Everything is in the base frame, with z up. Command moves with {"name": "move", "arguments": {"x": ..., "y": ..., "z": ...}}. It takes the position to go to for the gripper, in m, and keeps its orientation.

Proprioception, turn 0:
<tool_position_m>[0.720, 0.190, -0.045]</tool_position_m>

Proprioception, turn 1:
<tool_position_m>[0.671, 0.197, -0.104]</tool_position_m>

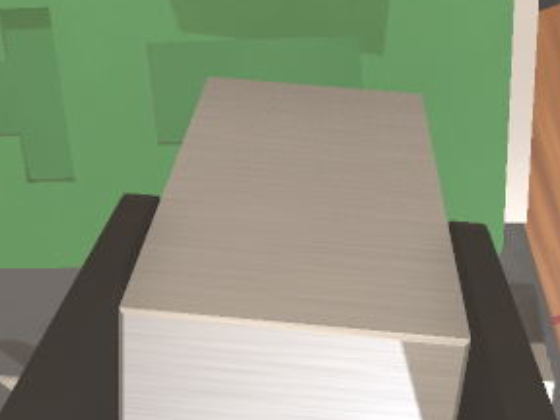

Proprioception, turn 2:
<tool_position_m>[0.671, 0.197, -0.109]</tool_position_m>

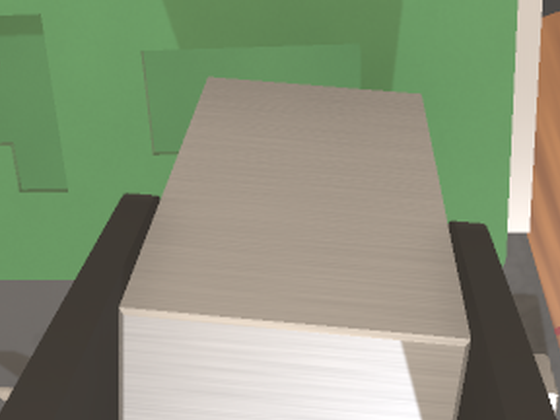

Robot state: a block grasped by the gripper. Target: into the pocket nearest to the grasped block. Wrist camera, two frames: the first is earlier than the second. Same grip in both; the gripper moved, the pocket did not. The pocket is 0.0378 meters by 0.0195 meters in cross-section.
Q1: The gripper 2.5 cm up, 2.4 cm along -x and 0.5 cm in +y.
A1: {"name": "move", "arguments": {"x": 0.647, "y": 0.202, "z": -0.084}}
